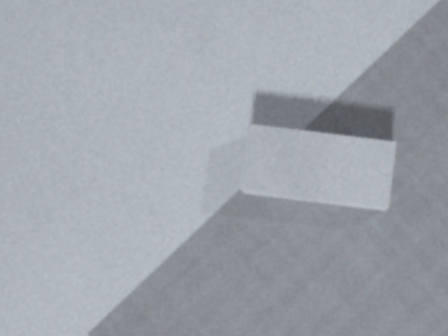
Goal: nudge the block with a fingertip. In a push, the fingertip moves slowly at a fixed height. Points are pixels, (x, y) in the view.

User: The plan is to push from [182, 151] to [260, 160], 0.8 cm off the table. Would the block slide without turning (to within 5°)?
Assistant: Yes.
